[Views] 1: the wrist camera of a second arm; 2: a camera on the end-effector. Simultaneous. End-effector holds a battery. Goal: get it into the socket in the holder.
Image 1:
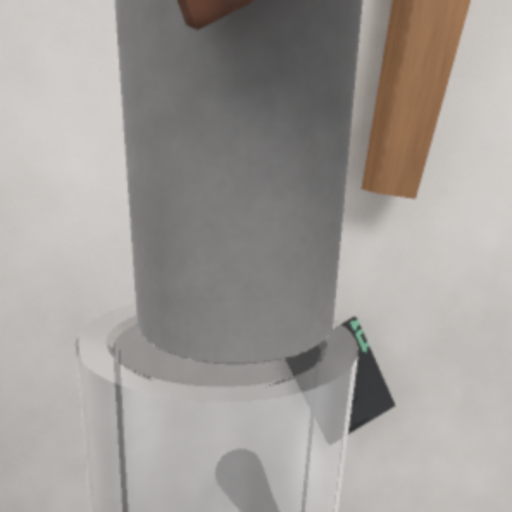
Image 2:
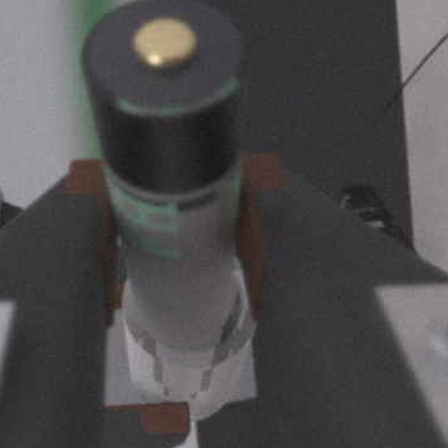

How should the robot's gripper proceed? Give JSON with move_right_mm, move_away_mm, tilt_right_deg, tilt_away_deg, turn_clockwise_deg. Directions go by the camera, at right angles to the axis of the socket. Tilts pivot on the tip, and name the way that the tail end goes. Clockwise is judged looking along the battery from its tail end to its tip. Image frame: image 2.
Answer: {"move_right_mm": 1.5, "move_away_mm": 1.9, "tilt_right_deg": 4, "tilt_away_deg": -1, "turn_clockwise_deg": 0}

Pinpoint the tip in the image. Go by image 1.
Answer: [235, 323]

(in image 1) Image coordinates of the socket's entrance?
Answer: [217, 341]

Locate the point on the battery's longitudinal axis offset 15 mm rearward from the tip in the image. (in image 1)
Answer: [236, 144]

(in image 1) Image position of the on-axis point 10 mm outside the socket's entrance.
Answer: [219, 231]

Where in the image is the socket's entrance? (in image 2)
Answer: [191, 300]

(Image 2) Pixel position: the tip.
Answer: [182, 303]

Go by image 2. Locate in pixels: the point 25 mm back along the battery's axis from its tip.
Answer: [178, 238]

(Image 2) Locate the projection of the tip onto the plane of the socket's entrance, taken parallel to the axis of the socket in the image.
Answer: [182, 308]

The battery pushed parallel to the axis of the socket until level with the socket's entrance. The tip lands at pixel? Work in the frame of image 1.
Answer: [234, 348]
